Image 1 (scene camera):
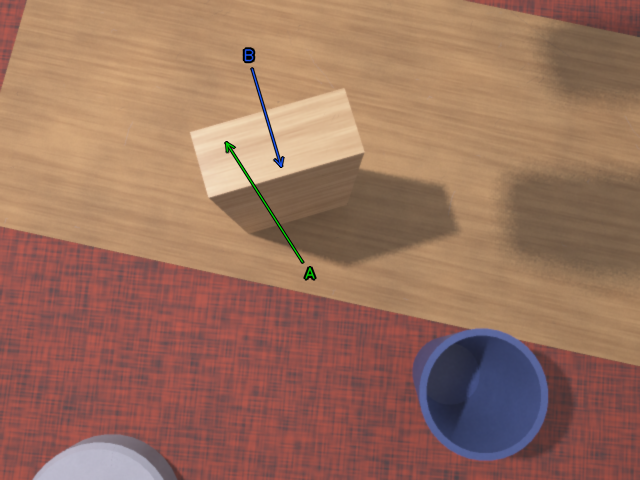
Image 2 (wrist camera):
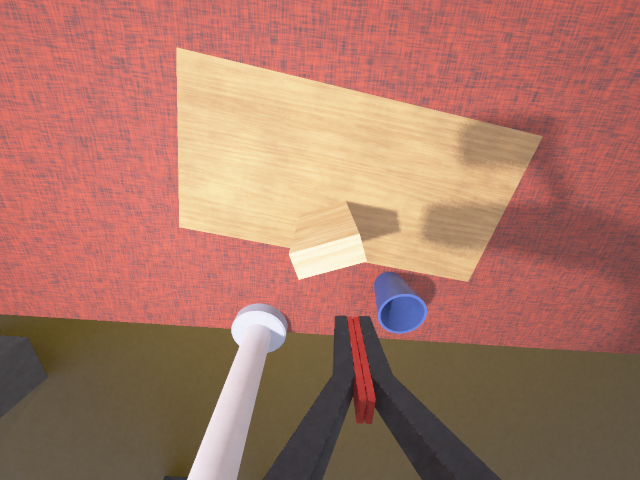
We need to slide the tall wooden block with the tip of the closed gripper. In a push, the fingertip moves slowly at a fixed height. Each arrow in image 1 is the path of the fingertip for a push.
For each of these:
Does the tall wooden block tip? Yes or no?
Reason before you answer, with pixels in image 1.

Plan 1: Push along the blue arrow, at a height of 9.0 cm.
Center of mass: (285, 176)
Path: (252, 68) to (281, 166)
The push is 9.0 cm up, and the edge of the base is 1.4 cm past the center of mass.
Tipping takes table friction over about 0.2, and most tables have more.
Answer: Yes
